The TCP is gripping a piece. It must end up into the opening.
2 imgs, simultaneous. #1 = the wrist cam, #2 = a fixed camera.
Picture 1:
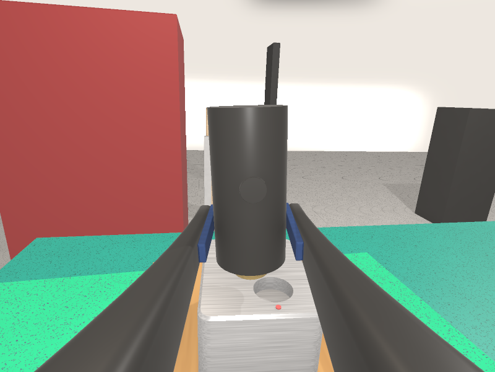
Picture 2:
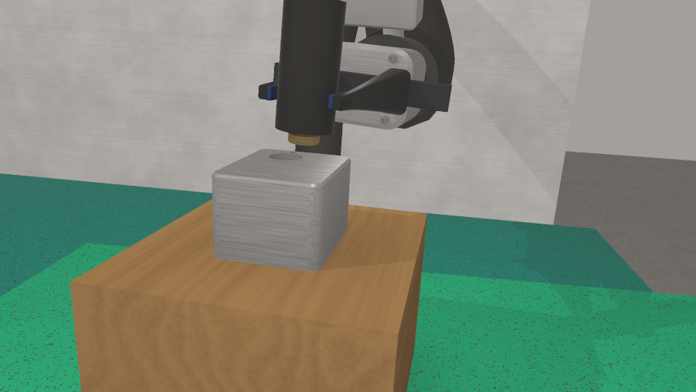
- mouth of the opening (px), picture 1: (273, 288)
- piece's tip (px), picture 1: (251, 269)
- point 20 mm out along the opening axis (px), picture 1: (276, 241)
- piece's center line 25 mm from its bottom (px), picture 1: (249, 207)
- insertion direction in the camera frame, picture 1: [-0.03, 0.96, 0.29]
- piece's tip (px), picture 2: (303, 142)
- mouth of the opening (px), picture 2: (285, 156)
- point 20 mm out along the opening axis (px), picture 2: (286, 111)
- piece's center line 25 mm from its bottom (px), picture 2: (308, 84)
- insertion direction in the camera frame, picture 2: [-0.05, 0.96, 0.28]
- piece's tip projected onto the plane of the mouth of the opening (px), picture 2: (302, 159)
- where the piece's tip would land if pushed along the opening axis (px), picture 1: (250, 286)

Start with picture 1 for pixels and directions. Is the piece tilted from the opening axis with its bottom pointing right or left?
right

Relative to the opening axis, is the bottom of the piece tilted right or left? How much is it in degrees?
3° right

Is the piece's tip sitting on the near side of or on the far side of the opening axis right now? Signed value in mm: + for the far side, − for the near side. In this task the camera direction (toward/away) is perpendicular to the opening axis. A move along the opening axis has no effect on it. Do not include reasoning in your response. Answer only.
0.2

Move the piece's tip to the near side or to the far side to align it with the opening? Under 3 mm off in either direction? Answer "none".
none

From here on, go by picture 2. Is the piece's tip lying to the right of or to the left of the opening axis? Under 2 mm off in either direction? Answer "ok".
right

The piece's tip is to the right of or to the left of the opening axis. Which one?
right
